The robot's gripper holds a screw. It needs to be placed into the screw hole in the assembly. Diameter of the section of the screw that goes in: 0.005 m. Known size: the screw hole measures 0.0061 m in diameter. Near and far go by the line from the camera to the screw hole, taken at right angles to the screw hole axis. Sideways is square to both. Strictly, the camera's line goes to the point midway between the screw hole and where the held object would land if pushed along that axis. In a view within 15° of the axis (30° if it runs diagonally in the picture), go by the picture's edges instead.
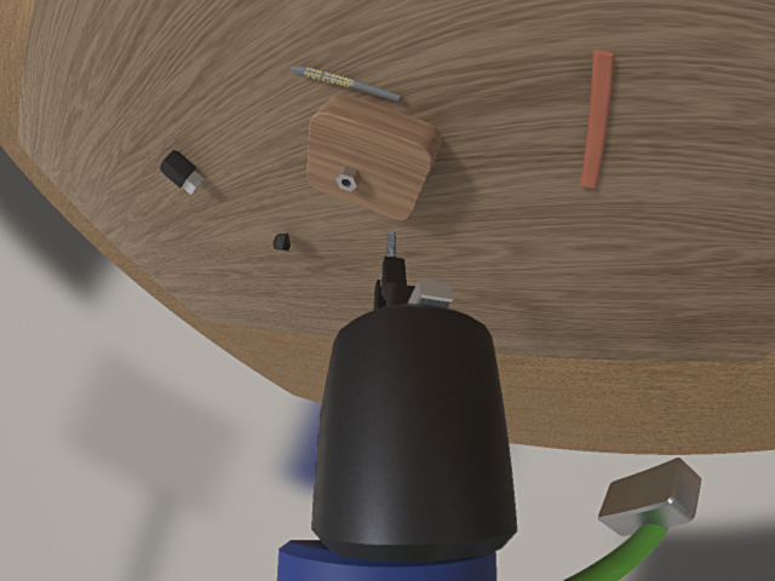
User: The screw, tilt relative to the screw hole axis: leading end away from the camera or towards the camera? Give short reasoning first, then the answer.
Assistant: Leading end at (391, 235)
10 mm back along its center line: (391, 248)
If it were straight, that would be at (385, 249)
The difference has a component of 2.9 px towards the camera
At about 1.22 px/mm, that's 2.9 / 1.22 = 2.4 mm
Its tail end leans asin(2.4 / 10) = 14° that way, so its leading end points away from the camera
Final answer: away
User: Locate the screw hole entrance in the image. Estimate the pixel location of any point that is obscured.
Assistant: (346, 182)
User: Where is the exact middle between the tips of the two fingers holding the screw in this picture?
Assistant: (389, 274)
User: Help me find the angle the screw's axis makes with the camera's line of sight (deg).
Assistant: 42°
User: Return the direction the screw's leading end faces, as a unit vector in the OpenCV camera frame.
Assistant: [0.01, -0.78, 0.63]
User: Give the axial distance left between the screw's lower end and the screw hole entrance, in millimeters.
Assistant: 24.0 mm
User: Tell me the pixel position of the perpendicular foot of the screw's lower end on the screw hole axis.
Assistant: (328, 211)
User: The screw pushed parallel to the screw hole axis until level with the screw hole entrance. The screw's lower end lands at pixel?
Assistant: (404, 204)
